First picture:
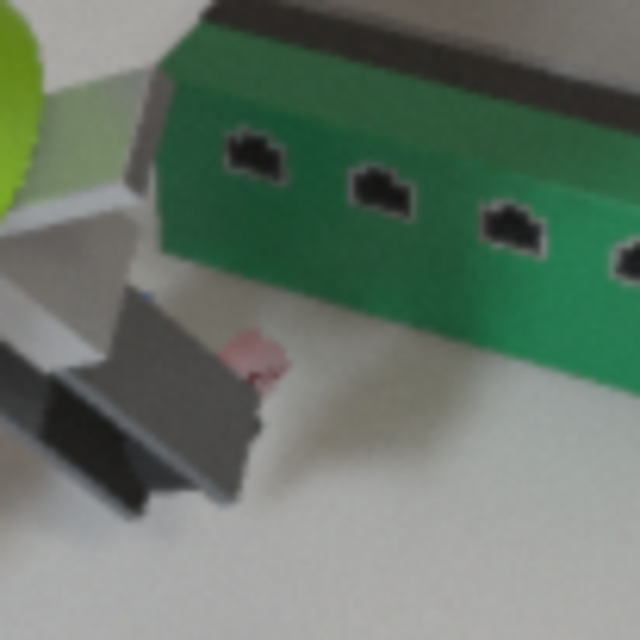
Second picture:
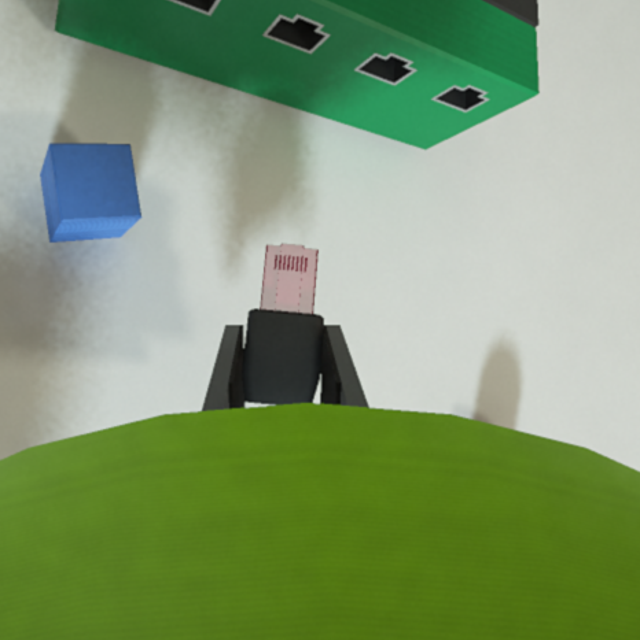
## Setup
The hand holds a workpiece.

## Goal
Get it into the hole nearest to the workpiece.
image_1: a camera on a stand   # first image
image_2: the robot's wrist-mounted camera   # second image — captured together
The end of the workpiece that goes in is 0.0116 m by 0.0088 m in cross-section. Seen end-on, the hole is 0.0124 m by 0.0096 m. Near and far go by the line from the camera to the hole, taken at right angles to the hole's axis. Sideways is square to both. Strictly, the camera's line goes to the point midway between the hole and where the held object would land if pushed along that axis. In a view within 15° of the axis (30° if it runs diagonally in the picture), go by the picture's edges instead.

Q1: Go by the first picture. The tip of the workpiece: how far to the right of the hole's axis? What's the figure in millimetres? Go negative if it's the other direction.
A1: +1
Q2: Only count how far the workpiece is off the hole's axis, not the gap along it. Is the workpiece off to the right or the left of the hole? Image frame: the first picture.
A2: It's off to the right.
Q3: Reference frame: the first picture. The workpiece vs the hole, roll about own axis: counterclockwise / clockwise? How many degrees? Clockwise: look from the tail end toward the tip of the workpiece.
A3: Counterclockwise, 28°
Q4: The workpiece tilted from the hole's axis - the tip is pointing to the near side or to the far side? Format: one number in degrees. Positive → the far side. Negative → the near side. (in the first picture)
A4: -2
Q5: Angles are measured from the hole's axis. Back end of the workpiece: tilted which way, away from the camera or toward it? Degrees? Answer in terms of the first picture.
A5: Away from the camera, 2°
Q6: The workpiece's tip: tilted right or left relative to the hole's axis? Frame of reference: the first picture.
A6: Right
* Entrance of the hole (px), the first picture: (381, 194)
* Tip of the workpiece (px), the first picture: (260, 354)
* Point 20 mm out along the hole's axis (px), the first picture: (336, 250)
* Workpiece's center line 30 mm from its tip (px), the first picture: (174, 451)
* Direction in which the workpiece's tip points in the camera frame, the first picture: [0.51, -0.55, 0.66]
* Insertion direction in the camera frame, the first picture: [0.47, -0.57, 0.68]
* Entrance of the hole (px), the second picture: (296, 35)
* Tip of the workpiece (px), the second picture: (292, 250)
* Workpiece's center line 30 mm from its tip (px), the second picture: (279, 384)
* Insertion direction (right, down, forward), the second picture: [0.05, -0.98, 0.19]
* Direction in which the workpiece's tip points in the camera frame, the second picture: [0.09, -0.97, 0.21]
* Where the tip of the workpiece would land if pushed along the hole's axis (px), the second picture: (301, 37)
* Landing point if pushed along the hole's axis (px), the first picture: (388, 195)
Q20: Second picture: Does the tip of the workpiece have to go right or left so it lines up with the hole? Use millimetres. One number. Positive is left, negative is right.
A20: +1
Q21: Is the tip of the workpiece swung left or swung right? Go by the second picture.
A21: It's swung right.
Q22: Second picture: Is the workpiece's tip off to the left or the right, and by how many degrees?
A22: The right, 2°
